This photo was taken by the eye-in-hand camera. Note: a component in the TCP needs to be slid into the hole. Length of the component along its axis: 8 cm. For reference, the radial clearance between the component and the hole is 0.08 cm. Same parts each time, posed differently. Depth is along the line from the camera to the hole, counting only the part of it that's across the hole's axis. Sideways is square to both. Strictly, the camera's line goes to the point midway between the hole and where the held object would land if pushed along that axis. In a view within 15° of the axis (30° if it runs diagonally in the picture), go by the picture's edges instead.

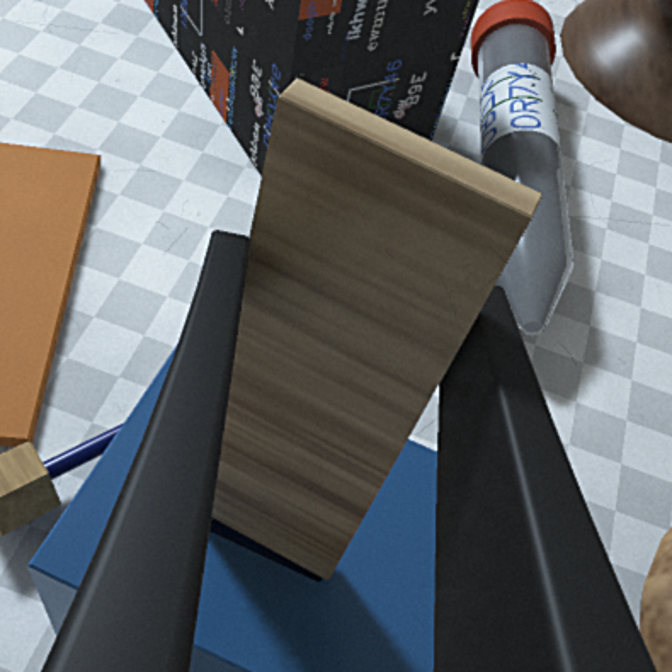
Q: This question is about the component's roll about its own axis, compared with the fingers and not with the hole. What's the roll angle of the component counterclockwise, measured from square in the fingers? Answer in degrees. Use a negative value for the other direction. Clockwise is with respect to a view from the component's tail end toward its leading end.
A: -22
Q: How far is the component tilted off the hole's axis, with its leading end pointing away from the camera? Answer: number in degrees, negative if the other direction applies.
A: -5
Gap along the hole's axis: 1.8 mm

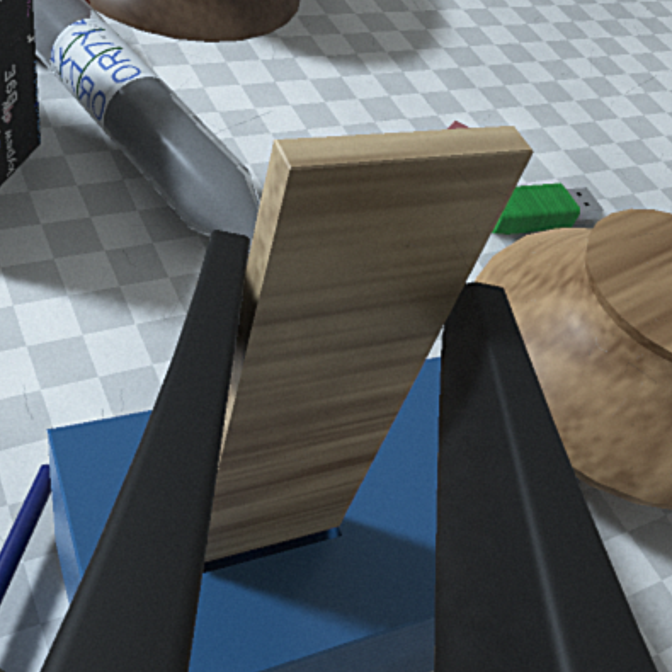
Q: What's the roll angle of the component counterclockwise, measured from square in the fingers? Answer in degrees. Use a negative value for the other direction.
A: 25
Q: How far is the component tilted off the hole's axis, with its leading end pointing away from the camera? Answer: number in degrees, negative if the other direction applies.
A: 0
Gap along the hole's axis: 2.1 mm

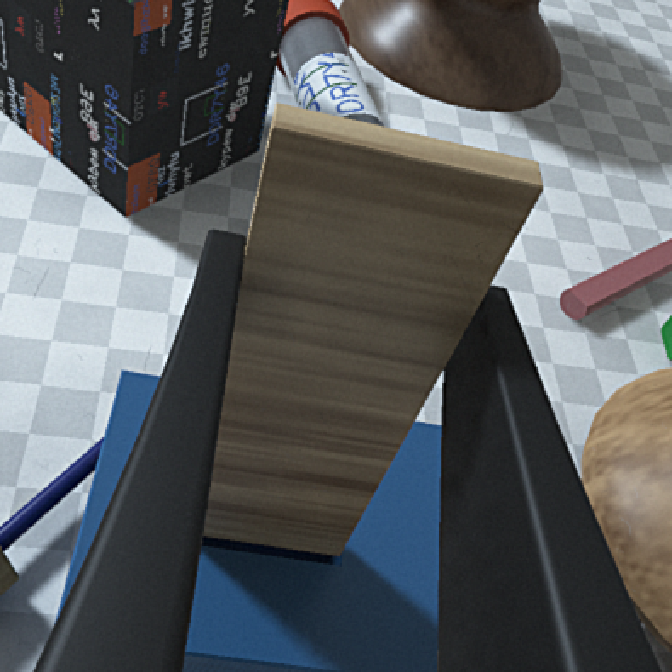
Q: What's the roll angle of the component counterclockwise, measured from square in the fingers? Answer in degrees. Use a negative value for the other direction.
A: 0
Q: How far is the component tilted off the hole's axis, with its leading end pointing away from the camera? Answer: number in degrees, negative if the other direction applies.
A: 0
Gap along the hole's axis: 1.7 mm

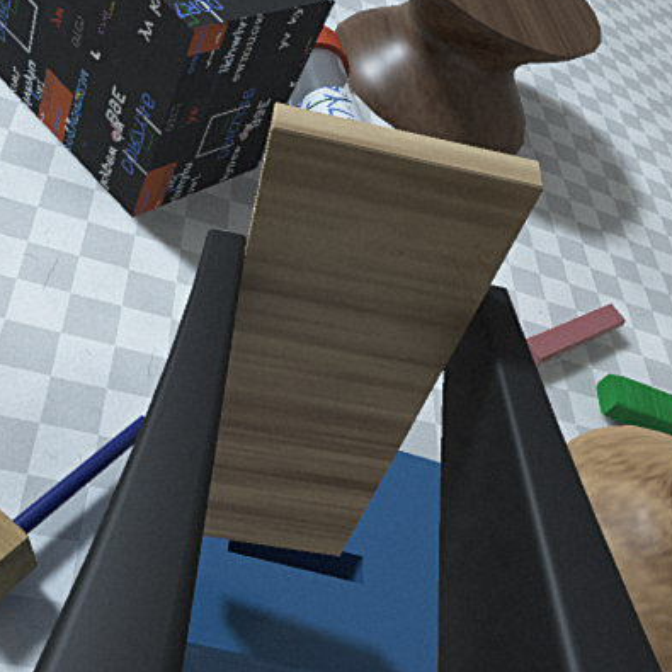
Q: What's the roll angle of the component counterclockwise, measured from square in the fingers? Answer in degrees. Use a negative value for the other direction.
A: 0
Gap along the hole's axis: 14.0 mm

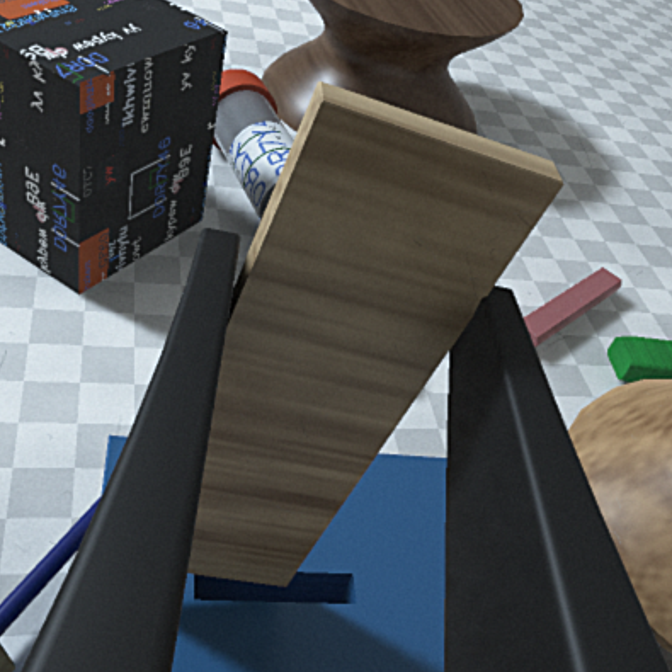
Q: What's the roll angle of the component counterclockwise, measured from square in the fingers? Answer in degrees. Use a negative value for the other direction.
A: 6
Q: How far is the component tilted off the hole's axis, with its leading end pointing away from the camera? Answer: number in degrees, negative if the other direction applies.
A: -2
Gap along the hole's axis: 6.2 mm
